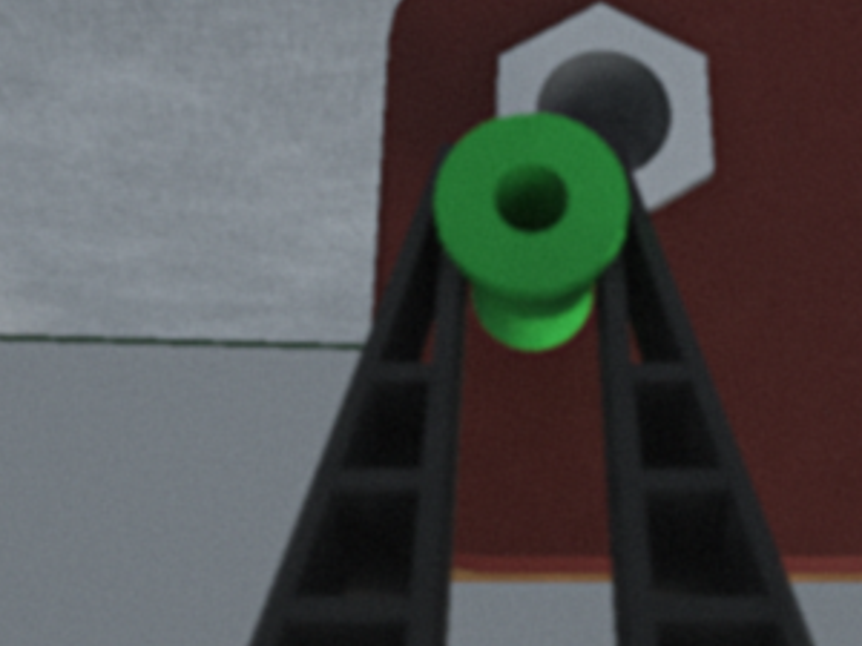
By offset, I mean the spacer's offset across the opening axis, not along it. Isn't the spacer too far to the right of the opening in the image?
No
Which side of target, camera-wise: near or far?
Near.
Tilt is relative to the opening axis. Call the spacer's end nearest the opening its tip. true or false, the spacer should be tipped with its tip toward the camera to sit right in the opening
false
